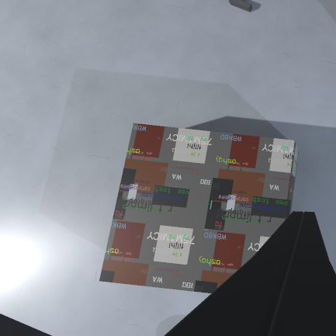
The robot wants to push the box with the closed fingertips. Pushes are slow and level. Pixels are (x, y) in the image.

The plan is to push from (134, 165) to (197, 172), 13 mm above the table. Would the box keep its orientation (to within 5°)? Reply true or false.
false
